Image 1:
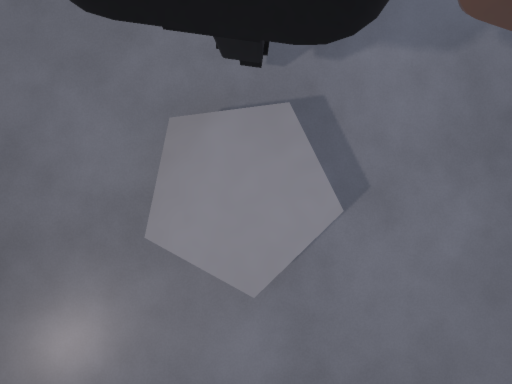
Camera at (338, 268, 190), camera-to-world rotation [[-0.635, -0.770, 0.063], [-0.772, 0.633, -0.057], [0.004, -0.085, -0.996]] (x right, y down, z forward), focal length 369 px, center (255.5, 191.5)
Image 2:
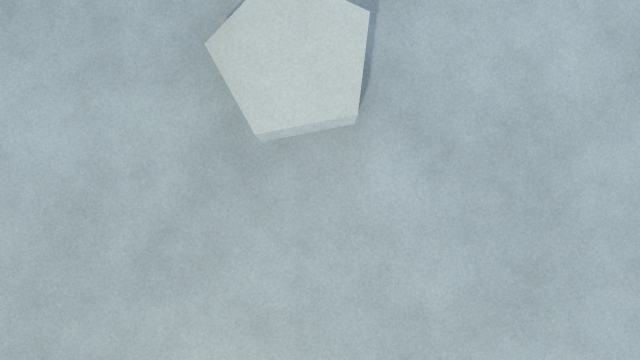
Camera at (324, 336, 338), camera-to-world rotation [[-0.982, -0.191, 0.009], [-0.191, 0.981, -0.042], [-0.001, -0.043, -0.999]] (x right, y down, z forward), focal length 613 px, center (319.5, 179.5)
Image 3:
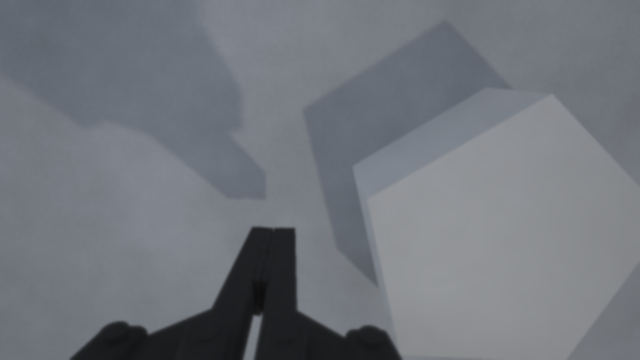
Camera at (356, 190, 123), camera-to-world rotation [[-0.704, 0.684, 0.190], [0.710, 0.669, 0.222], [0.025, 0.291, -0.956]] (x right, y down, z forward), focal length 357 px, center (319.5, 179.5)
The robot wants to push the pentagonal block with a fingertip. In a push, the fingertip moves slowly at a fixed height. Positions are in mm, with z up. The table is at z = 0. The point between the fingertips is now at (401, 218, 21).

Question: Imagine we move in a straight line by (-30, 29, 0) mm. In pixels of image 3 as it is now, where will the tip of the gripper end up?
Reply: (406, 238)

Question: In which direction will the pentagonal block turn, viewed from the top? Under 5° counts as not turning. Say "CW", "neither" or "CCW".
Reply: neither

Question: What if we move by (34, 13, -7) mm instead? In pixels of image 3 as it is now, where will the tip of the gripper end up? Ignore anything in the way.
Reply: (238, 317)
